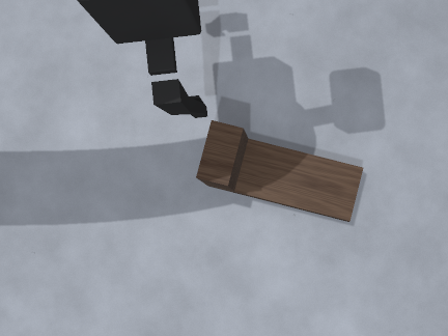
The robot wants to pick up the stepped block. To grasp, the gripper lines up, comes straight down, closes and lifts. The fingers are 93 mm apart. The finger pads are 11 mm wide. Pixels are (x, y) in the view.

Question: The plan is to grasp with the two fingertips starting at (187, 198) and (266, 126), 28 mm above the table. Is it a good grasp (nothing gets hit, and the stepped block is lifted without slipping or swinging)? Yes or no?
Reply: Yes
